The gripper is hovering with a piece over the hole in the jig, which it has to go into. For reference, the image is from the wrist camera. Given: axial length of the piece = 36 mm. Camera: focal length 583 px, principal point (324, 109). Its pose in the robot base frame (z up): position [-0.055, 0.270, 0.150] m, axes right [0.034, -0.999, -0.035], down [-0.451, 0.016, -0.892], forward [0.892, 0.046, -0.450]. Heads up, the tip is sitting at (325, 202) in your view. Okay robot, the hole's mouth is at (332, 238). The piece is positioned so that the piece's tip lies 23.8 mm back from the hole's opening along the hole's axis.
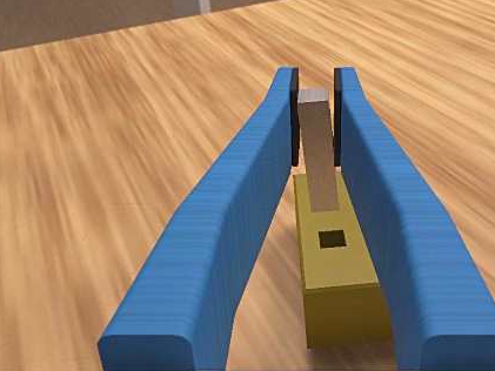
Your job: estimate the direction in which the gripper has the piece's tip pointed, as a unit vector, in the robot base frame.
[0.01, -0.06, -1.00]
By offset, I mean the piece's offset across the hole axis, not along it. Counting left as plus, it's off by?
2 mm
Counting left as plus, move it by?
-2 mm
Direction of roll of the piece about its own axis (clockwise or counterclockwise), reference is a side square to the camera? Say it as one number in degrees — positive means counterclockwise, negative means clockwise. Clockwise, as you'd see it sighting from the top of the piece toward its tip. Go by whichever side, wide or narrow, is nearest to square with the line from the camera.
-4
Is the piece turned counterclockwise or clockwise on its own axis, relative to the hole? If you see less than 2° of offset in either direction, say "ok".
clockwise
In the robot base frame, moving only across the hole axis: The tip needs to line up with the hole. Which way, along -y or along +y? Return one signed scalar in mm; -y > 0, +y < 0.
1
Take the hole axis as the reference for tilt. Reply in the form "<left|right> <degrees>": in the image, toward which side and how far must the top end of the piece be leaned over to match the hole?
right 4
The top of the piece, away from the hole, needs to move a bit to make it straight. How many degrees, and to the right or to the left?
4° to the right
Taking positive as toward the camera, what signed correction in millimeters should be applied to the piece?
-13 mm
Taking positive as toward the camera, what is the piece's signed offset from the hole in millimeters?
+13 mm
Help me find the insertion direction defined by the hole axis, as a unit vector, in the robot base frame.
[0.00, 0.00, -1.00]
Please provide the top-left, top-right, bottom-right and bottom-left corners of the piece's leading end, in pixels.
(311, 195), (339, 193), (339, 210), (311, 212)
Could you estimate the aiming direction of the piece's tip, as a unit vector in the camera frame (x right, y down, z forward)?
[0.10, 0.89, 0.46]
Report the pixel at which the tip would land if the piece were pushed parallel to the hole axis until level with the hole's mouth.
(328, 264)
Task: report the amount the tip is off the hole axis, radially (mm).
13
